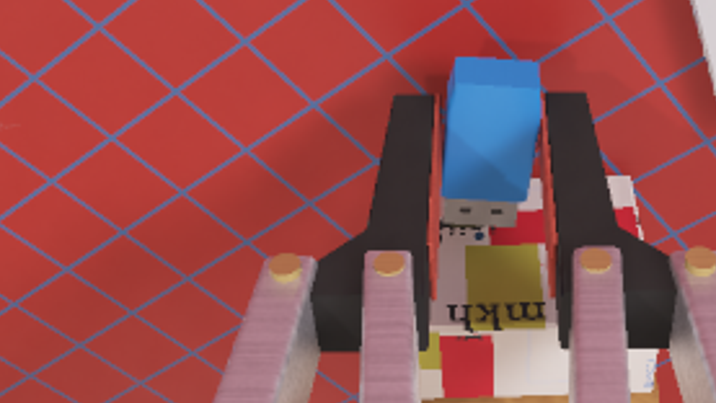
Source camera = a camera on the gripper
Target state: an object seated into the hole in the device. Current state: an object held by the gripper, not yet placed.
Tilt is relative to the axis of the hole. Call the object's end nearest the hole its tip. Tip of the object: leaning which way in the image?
Left

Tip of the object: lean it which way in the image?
Right

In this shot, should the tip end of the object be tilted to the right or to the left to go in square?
It should be tilted to the right.

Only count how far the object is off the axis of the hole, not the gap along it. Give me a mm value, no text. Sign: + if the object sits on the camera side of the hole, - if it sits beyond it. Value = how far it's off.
3.2
